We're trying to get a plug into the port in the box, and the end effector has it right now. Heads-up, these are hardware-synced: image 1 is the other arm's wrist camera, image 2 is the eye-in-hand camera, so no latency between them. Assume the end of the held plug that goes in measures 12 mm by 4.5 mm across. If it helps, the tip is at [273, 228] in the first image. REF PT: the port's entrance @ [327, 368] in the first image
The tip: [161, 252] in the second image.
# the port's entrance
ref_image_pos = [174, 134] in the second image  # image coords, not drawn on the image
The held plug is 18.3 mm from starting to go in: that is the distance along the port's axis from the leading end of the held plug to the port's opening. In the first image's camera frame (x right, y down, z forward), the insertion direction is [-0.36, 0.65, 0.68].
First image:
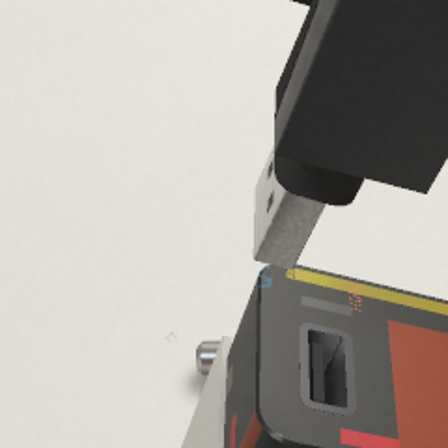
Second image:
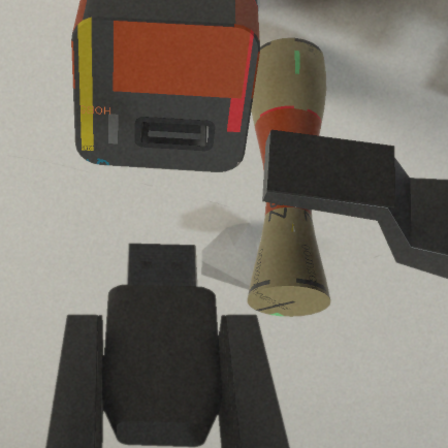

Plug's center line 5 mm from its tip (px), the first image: [288, 195]
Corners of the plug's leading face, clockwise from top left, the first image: [254, 187], [292, 198], [292, 272], [252, 261]
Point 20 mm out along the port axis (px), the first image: [384, 248]
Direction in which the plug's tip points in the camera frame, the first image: [-0.41, 0.60, 0.69]
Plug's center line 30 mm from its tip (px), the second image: [161, 388]
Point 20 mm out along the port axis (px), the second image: [169, 208]
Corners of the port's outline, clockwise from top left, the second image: [141, 121], [209, 125], [206, 146], [140, 142]
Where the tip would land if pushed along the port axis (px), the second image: [166, 184]
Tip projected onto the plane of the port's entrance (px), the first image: [229, 342]
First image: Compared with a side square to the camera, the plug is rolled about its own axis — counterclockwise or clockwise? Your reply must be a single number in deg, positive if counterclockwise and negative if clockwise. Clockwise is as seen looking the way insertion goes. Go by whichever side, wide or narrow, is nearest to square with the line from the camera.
16
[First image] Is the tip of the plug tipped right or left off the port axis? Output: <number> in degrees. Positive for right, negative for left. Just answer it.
-3
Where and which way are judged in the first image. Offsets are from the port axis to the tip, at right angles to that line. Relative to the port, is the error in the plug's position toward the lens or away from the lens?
Toward the lens
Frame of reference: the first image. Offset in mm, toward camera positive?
2.6 mm
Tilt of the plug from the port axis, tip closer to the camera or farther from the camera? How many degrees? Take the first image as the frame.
Farther, 2 deg
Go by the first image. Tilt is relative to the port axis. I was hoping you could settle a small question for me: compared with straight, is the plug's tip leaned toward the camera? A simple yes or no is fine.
No
